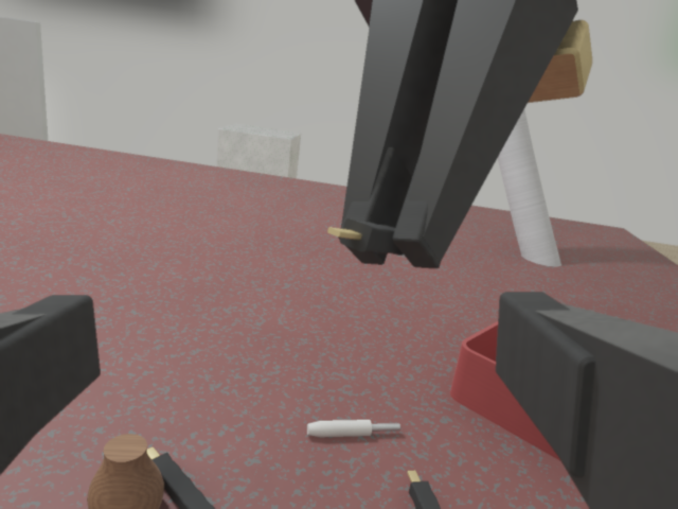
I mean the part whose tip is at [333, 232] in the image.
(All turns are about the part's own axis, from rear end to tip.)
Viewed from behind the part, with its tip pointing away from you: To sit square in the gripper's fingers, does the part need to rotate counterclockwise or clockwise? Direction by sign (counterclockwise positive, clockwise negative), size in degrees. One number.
-15
